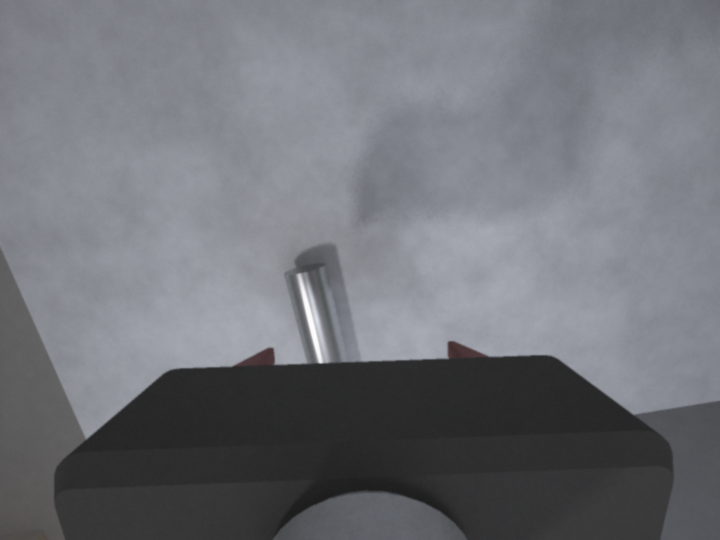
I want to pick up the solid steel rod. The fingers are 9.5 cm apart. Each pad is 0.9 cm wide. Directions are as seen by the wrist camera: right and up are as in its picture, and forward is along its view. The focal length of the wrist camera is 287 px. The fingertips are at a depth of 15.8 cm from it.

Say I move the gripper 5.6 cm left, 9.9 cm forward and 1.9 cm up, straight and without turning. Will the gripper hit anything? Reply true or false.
false

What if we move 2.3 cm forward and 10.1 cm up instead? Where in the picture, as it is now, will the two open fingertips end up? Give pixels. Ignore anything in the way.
[285, 182] and [436, 177]

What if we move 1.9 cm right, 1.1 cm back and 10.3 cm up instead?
[304, 157] and [490, 151]

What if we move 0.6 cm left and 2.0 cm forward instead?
[273, 345] and [427, 339]

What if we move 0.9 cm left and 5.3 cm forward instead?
[283, 333] and [412, 329]
